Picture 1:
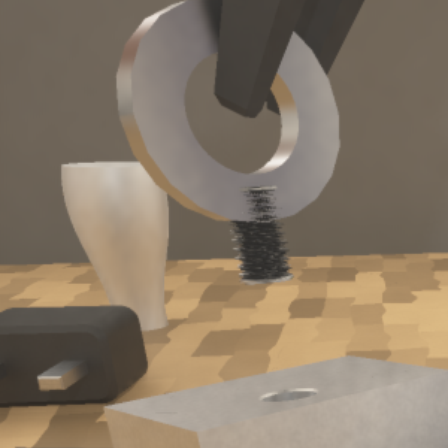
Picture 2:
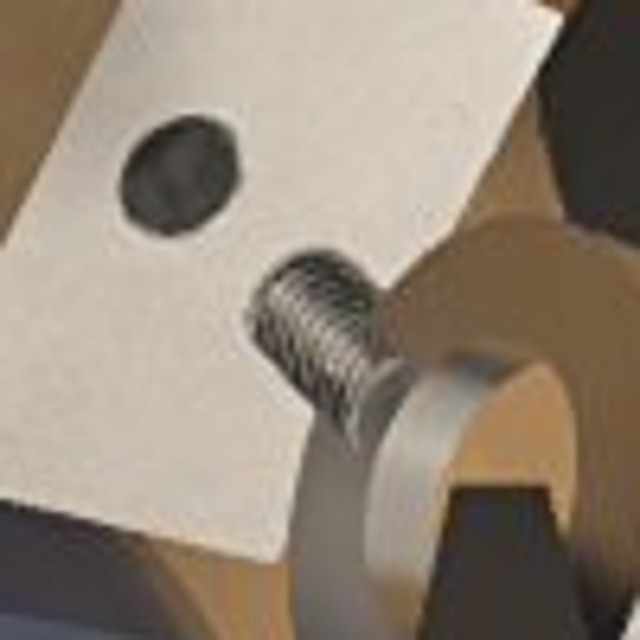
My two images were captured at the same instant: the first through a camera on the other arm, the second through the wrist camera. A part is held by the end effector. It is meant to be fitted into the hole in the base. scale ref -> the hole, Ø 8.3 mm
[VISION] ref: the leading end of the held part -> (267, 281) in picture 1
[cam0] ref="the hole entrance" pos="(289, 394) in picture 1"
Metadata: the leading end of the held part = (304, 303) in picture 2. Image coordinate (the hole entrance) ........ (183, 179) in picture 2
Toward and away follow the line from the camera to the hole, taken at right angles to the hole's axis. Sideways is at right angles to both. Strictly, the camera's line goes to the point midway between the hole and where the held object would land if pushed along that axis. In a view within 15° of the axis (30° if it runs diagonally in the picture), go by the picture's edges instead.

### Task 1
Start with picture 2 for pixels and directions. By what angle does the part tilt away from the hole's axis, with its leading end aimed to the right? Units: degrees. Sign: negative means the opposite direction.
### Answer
0
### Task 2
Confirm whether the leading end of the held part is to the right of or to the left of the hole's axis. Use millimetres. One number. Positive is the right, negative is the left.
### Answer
0.0
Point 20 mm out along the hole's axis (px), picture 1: (265, 267)
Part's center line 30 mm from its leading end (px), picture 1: (227, 70)
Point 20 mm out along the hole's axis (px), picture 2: (319, 318)
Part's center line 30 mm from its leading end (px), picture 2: (557, 561)
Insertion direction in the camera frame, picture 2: [-0.49, -0.44, 0.76]
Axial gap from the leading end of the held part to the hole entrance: 18.0 mm
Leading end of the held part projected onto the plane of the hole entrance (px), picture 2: (183, 179)
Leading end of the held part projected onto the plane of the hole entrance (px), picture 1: (289, 394)
